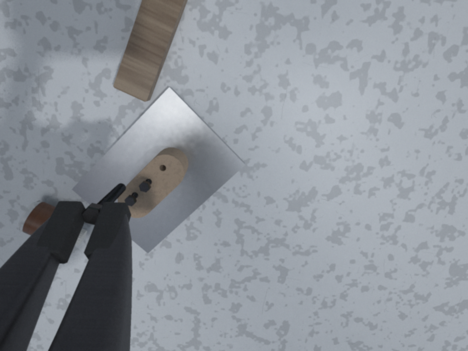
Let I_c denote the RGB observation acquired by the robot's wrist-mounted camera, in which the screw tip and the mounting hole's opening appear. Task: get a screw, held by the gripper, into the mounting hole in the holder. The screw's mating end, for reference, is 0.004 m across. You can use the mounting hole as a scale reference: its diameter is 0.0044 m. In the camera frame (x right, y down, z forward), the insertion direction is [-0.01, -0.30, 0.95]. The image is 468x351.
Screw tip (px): (121, 187)
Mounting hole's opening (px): (162, 167)
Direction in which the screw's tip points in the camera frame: [-0.02, -0.29, 0.96]
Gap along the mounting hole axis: 72.1 mm
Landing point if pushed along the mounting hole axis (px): (159, 149)
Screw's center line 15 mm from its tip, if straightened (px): (108, 201)
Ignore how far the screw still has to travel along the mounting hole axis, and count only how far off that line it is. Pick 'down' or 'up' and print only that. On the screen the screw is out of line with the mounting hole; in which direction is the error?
up
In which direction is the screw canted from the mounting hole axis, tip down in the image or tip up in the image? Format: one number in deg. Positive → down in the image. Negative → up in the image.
+1
